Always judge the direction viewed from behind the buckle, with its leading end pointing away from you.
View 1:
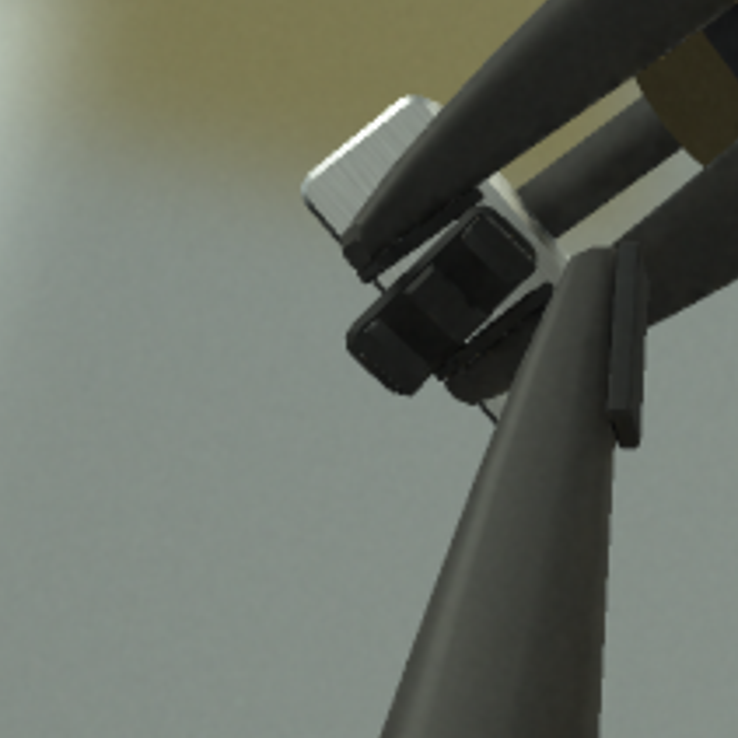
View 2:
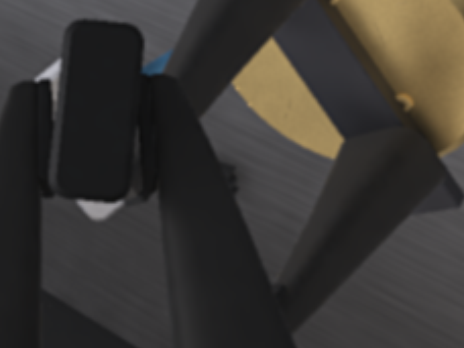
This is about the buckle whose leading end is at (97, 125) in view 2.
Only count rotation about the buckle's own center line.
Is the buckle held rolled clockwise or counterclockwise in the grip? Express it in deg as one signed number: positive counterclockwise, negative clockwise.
-9
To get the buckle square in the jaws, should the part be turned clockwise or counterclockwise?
counterclockwise
